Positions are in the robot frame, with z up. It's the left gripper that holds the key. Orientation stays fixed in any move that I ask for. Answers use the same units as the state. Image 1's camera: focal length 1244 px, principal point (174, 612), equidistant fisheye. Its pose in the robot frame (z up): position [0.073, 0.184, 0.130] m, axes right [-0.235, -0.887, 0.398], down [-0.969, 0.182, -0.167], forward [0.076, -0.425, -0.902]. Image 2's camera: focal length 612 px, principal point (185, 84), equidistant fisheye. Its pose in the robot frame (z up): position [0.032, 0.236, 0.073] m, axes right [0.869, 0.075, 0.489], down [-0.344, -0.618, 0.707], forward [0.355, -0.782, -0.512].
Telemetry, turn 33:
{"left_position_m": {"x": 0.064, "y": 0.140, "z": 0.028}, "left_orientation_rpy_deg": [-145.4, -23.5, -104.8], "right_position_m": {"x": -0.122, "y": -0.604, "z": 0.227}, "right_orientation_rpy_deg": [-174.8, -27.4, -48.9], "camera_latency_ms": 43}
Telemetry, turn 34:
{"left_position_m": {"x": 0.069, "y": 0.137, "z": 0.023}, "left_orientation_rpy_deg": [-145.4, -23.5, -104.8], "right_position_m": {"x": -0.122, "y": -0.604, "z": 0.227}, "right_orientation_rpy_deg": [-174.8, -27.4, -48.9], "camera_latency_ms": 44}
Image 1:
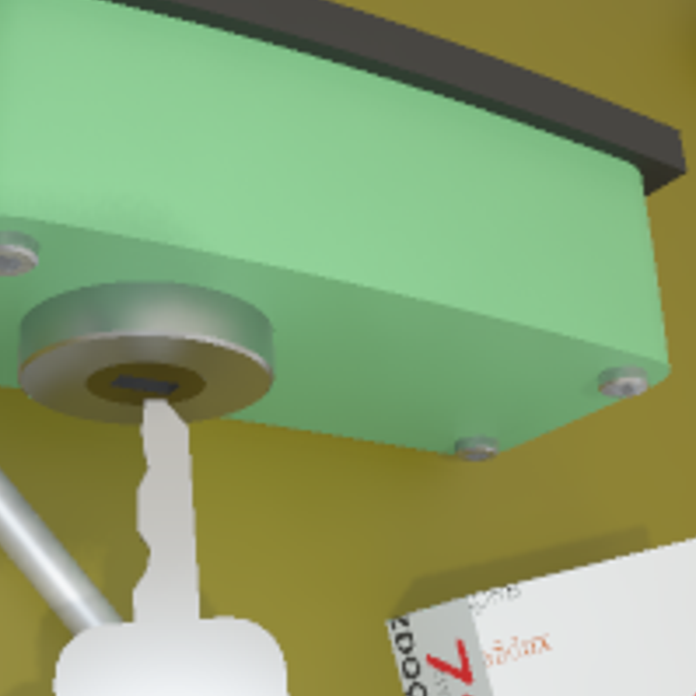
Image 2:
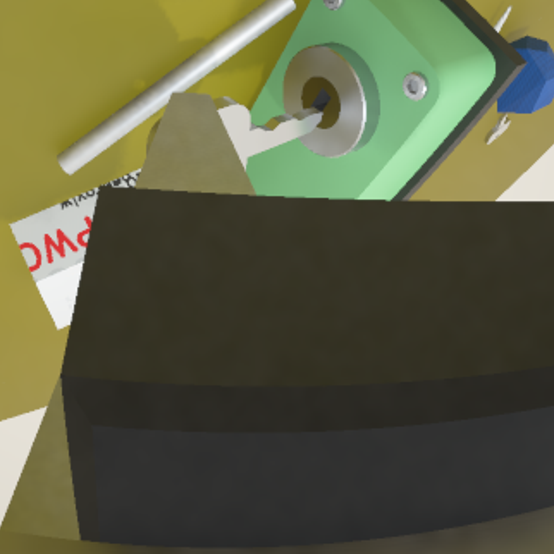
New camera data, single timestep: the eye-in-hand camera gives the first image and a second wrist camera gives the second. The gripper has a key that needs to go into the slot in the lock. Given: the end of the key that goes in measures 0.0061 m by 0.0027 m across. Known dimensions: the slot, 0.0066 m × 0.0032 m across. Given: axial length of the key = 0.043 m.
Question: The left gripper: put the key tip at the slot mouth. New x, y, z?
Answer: {"x": 0.072, "y": 0.136, "z": 0.021}

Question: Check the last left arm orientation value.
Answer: [-145.4, -23.5, -104.8]

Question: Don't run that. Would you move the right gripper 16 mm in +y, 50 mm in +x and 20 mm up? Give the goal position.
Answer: {"x": -0.072, "y": -0.588, "z": 0.247}
